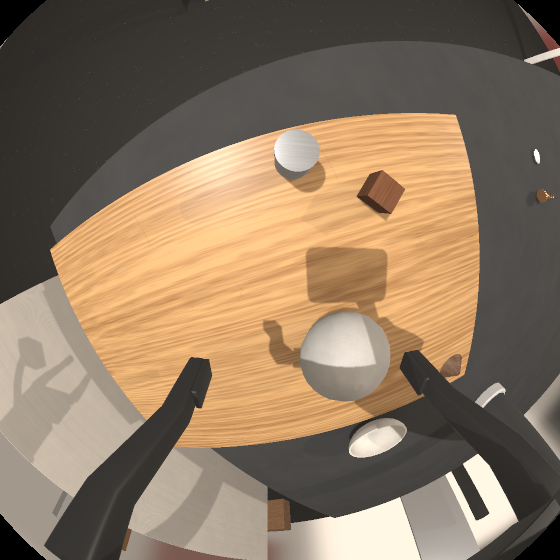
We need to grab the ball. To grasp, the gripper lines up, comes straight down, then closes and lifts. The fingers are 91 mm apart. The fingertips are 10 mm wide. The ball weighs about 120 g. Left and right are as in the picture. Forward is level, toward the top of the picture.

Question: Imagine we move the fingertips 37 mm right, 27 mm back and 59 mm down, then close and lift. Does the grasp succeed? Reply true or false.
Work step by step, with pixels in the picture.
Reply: Open fingertips: (286, 343) and (398, 337)
Their height above the table: 39 mm
Way in: clear.
The fingers overlap it by 31 mm from their tips.
Width at the pads: 66 mm
Once gripped, the pads press on it about 20° from head-on.
Weight: about 120 g
Center of mass: (345, 356), 17 mm horizontally from the middle of where it's gripped
The pads can hold that.
Answer: true
